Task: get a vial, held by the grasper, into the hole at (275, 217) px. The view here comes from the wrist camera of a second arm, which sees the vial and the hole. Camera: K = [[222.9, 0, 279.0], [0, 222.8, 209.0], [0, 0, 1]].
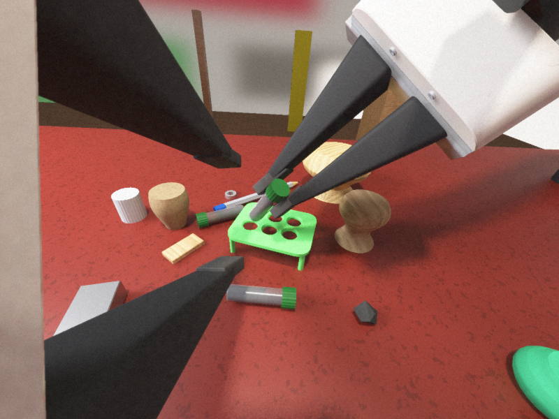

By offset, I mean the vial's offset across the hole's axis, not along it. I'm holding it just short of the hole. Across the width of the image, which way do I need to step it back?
To the right.

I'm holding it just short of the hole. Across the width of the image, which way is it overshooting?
To the left.

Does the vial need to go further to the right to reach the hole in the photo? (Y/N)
Y

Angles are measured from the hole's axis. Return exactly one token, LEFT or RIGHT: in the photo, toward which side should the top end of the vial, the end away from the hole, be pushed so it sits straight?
LEFT

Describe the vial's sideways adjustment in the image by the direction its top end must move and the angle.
Left, 24°

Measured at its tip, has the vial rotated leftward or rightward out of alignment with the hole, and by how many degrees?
Leftward, 24°

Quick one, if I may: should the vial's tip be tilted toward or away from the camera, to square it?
Toward

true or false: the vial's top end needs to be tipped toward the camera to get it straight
false

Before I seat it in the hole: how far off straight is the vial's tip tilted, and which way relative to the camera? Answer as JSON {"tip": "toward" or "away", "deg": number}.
{"tip": "away", "deg": 24}

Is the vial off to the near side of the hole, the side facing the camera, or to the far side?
near
